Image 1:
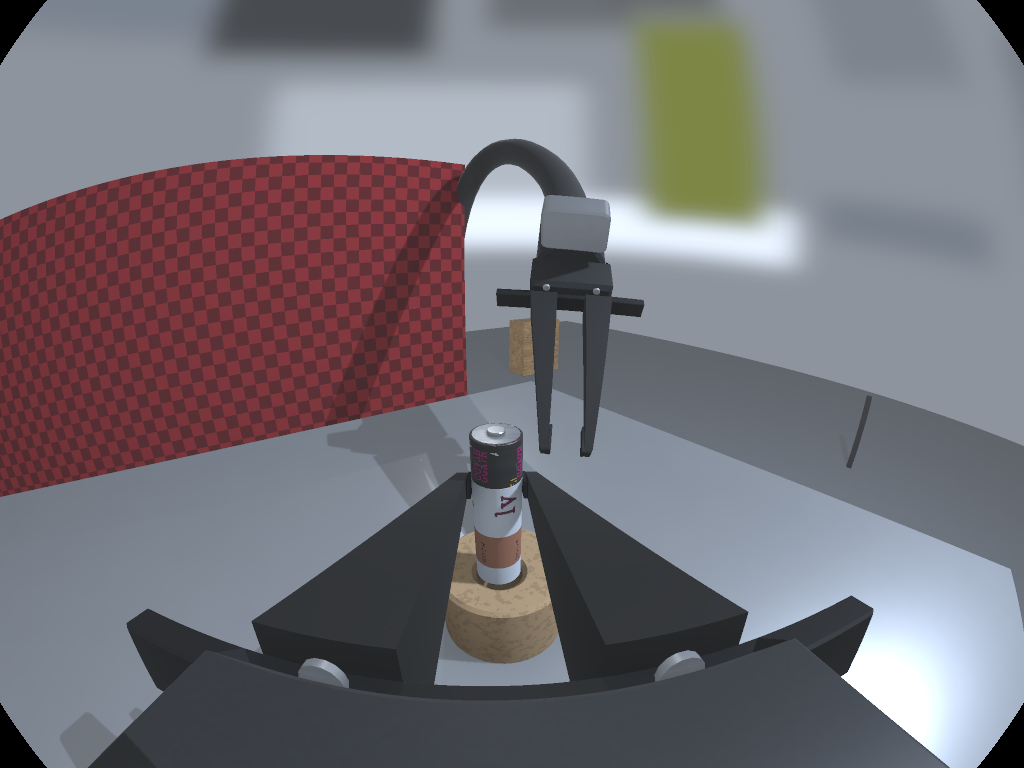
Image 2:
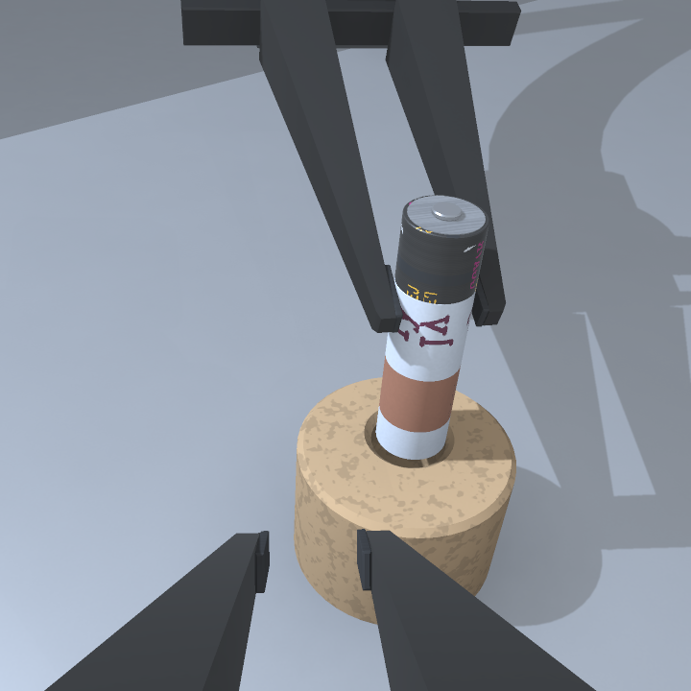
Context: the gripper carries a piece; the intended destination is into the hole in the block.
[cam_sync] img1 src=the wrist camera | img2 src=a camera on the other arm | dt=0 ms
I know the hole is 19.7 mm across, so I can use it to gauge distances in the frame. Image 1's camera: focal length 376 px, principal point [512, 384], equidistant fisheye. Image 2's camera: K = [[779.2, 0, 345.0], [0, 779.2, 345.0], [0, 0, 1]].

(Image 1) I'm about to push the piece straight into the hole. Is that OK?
Yes. It's lined up and straight, so slide it straight in.
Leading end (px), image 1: [498, 569]
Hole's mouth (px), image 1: [499, 570]
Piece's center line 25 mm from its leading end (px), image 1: [497, 525]
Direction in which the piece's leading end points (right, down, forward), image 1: [0.00, 0.95, 0.30]
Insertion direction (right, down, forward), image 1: [0.00, 0.95, 0.30]
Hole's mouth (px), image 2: [409, 434]
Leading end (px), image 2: [410, 435]
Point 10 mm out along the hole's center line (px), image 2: [413, 406]
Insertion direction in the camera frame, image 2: [-0.06, 0.78, 0.62]
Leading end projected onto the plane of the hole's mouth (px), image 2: [410, 435]
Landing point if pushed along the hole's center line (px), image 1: [498, 569]
